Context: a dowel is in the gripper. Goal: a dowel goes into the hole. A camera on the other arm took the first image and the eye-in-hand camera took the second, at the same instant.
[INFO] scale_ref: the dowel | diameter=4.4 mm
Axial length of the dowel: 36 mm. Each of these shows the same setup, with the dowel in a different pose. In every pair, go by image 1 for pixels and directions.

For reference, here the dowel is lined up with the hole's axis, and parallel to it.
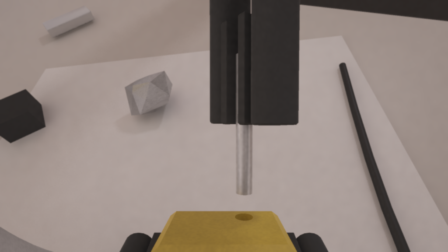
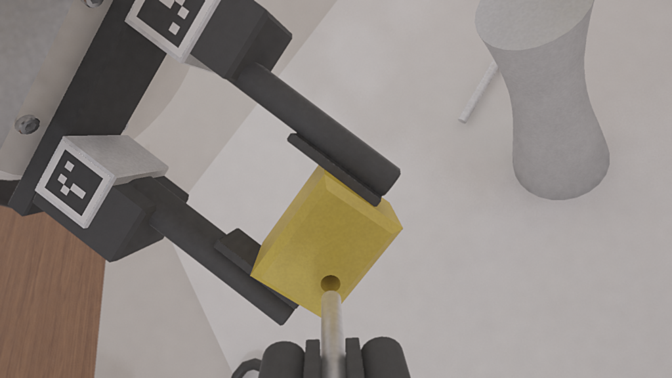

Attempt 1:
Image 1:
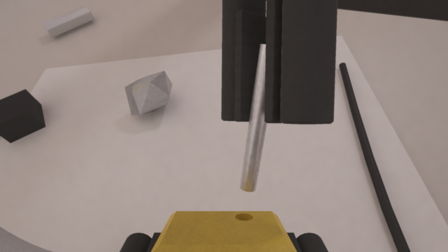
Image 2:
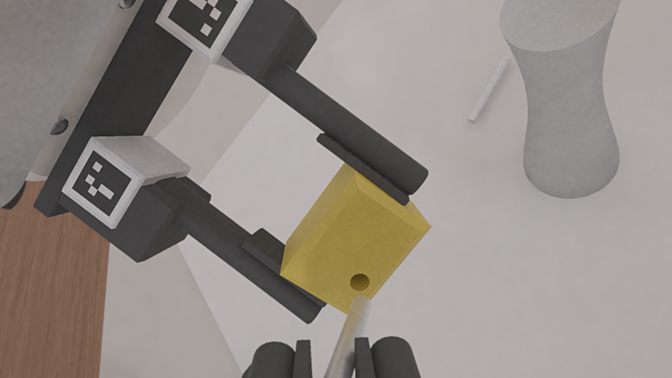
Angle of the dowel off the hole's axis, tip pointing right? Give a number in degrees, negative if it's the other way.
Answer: -8
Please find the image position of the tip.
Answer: [247, 187]

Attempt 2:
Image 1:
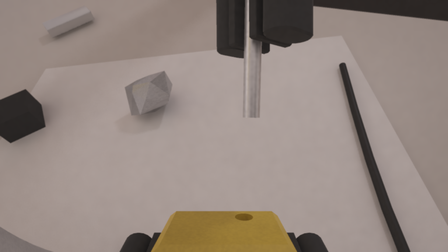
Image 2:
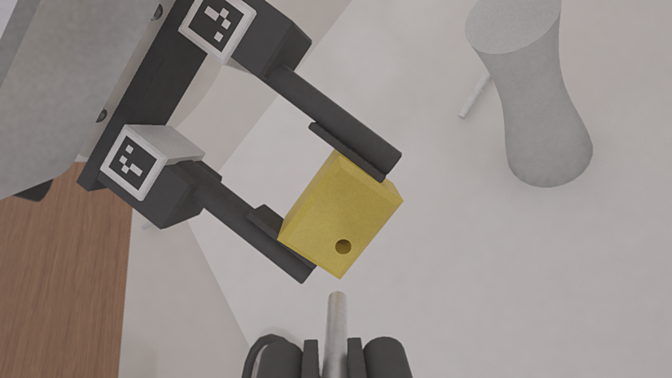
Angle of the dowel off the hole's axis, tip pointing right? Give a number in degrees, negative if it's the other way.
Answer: -1
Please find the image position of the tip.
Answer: [251, 117]

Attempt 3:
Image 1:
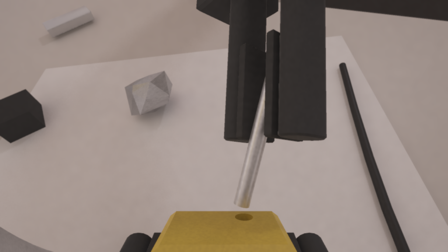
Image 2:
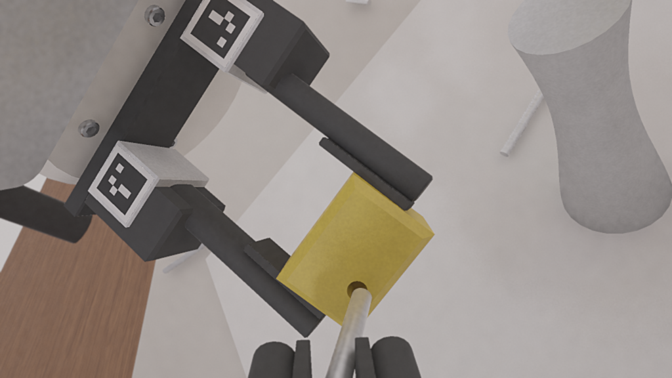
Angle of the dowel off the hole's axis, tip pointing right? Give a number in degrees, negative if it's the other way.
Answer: -14
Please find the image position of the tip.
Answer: [241, 204]
